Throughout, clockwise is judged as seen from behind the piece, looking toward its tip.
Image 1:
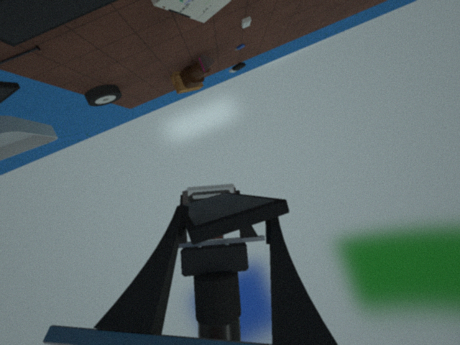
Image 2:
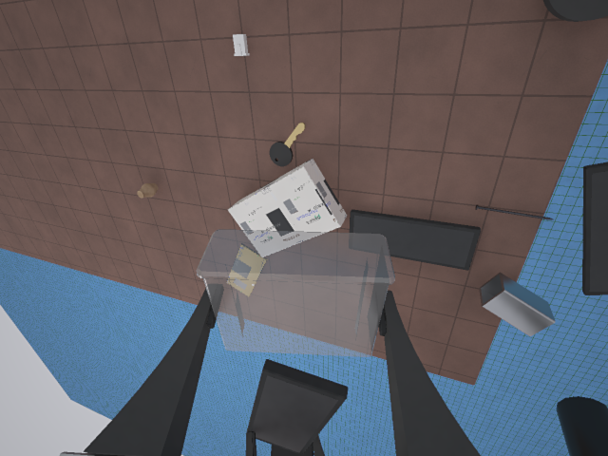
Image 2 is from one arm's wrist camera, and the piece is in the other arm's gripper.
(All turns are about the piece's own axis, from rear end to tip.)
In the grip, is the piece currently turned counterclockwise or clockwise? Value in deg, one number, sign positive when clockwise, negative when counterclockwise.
-18
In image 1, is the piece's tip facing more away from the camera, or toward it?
Away
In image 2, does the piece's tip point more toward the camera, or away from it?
Toward
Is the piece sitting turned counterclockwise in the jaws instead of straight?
Yes
